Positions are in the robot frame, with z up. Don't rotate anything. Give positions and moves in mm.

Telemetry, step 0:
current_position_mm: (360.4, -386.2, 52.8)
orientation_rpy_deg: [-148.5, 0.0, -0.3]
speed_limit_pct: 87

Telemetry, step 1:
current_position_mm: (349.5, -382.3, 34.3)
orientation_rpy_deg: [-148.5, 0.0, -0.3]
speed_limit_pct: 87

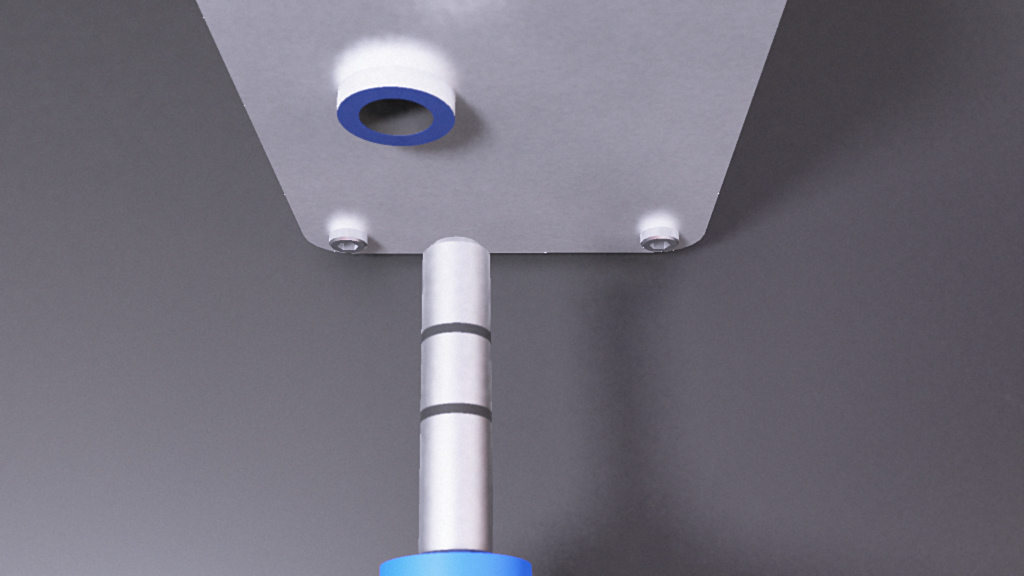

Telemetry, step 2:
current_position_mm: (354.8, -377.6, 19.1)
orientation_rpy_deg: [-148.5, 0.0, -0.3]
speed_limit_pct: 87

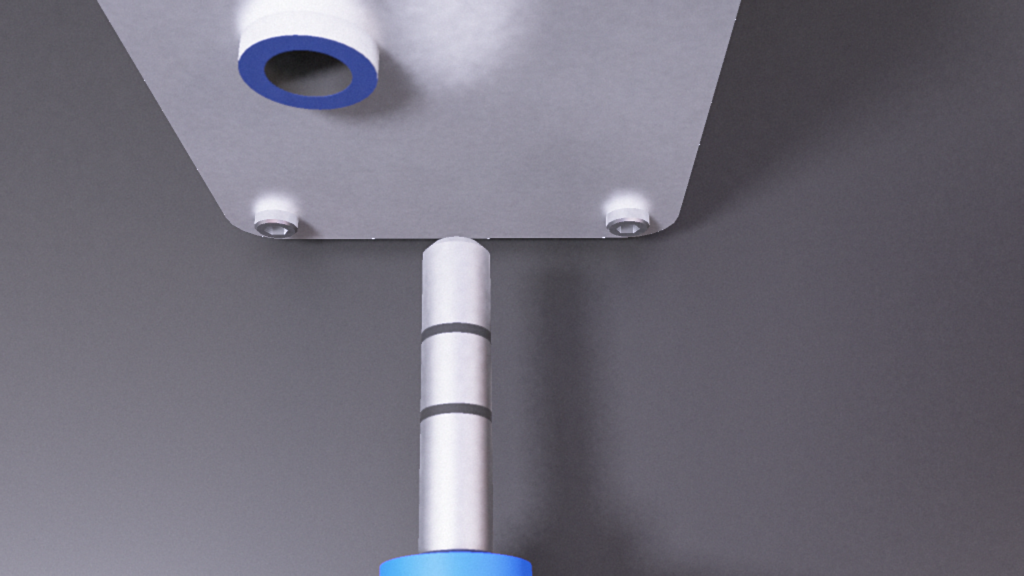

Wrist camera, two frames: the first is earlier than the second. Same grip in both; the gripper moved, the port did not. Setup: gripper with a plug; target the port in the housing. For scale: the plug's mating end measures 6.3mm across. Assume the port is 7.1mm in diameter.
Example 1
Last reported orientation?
[-148.5, 0.0, -0.3]
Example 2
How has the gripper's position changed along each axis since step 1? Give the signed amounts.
(5.3, 4.7, -15.2)
